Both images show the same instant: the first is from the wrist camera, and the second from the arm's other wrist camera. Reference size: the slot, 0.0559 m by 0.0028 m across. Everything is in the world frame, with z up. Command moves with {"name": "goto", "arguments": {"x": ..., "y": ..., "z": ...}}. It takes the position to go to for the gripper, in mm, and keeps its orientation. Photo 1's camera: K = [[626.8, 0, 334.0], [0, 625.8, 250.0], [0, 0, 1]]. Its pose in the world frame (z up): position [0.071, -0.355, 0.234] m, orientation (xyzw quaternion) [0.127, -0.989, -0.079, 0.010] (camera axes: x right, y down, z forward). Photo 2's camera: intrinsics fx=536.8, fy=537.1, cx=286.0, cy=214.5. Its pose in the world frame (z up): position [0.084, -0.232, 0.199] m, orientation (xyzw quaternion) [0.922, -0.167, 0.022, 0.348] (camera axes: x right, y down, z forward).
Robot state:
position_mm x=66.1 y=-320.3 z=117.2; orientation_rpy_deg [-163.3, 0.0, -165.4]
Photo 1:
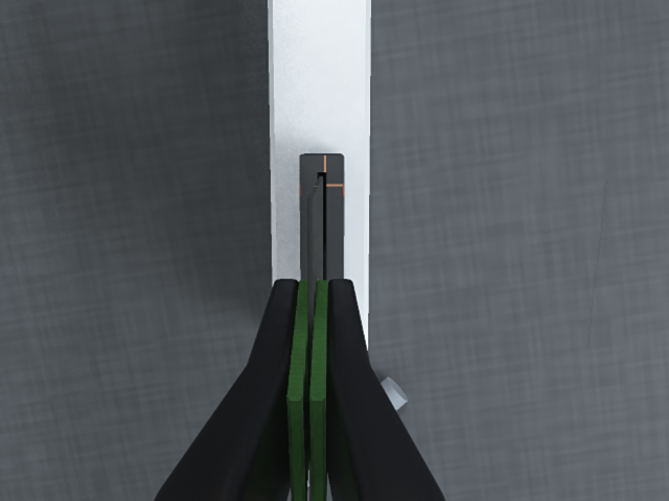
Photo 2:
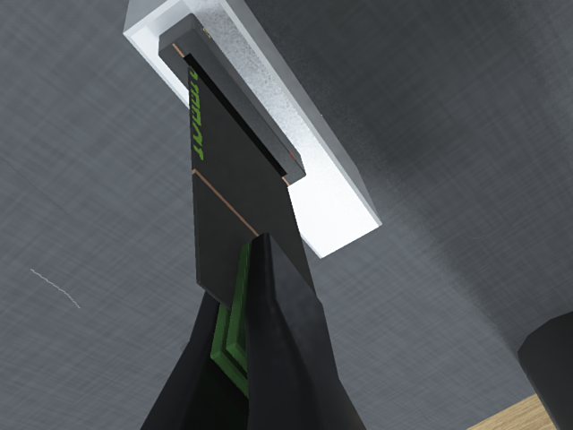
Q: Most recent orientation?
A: [-163.3, 0.0, -165.4]
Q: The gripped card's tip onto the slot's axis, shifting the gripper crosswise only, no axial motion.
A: {"name": "goto", "arguments": {"x": 66.1, "y": -320.3, "z": 117.2}}
